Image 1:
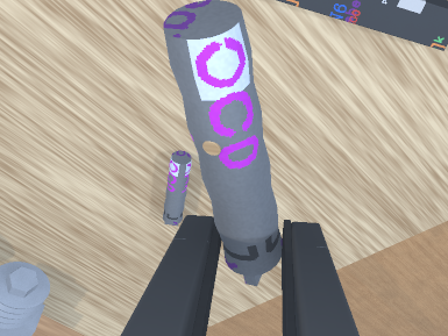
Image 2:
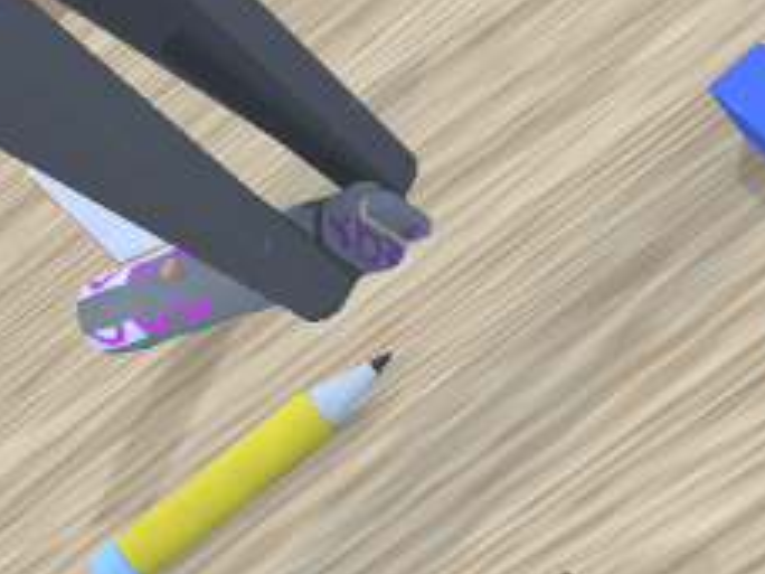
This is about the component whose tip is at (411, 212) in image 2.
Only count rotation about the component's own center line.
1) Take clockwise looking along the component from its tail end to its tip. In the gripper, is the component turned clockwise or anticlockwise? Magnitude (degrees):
17° clockwise
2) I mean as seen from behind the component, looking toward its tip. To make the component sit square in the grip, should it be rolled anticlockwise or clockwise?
Anticlockwise
